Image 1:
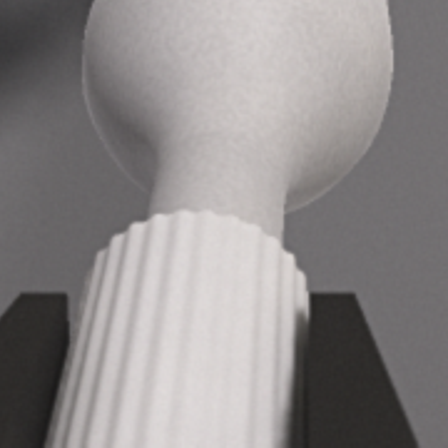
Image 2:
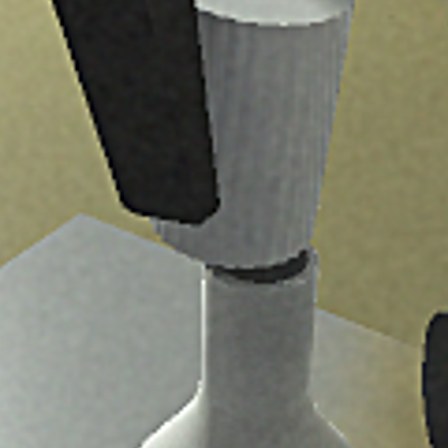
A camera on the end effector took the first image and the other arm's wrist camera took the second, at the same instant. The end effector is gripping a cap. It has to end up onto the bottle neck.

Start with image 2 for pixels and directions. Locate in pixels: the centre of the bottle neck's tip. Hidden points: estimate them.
(260, 255)

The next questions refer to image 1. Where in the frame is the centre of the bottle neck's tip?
(201, 318)

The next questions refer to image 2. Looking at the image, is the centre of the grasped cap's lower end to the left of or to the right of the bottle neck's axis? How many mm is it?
left, 4 mm

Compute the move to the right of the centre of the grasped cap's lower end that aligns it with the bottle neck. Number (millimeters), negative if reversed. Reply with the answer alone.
+4

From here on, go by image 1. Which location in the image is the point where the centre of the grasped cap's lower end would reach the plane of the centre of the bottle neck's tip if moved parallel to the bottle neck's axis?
(200, 276)

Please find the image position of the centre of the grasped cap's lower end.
(196, 305)

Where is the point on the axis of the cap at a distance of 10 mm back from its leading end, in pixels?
(184, 406)

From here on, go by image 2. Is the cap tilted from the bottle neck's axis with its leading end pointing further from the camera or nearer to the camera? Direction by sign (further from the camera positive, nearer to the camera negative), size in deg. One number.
+2

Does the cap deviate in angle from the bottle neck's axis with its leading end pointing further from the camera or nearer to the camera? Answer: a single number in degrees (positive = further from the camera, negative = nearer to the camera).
+2

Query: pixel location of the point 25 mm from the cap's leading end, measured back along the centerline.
(256, 24)

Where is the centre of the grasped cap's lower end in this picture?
(231, 218)

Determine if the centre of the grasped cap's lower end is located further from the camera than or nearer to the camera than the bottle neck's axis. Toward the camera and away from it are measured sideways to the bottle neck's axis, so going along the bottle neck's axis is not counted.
further

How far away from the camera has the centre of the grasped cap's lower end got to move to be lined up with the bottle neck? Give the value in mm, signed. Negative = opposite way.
-2

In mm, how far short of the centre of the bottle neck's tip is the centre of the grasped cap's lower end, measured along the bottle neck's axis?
4 mm

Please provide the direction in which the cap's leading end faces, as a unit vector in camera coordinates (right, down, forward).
[-0.07, 0.85, 0.52]

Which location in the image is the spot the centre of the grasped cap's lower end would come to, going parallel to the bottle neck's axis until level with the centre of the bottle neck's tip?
(230, 244)

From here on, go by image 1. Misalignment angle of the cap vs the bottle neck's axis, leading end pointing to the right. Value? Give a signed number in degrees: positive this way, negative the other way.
-1

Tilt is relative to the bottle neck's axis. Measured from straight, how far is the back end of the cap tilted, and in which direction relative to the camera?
5°, away from the camera
